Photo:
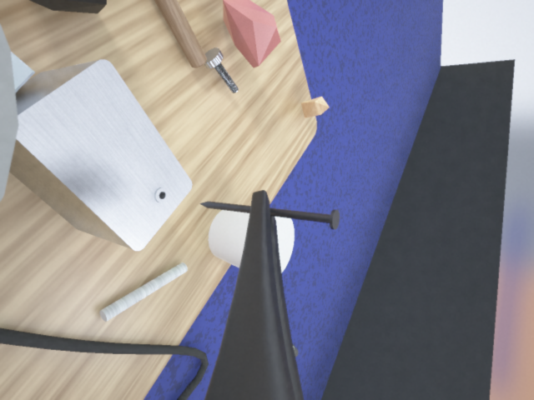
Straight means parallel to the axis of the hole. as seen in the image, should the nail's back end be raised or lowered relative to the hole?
it should be lowered.
